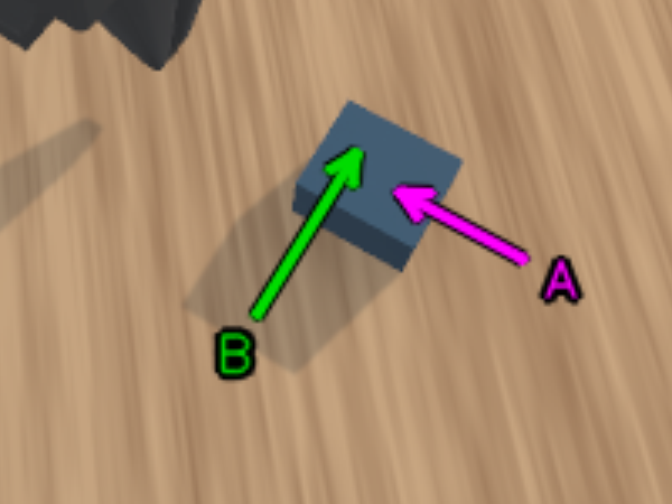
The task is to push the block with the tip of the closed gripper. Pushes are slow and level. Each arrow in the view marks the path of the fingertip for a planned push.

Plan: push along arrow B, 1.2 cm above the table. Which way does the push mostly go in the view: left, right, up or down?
up

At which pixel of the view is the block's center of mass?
(375, 186)

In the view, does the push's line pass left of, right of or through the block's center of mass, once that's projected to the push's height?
Left of it

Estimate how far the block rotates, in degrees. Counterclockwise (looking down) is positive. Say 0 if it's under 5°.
-49
